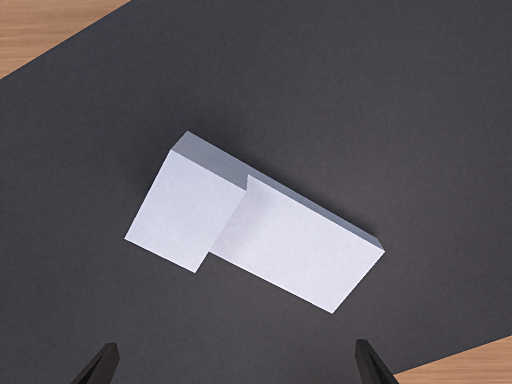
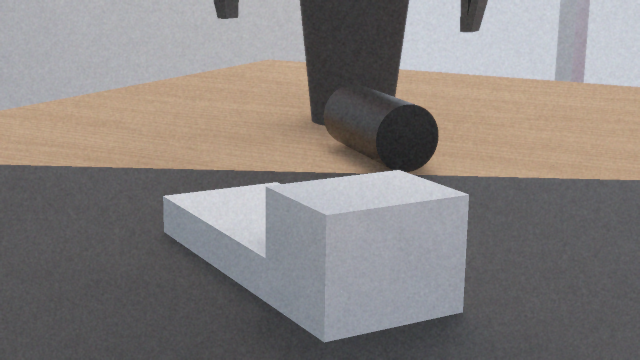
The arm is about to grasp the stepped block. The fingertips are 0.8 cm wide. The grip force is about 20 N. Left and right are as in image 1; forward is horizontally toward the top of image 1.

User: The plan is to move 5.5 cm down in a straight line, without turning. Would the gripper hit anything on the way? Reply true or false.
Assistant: false
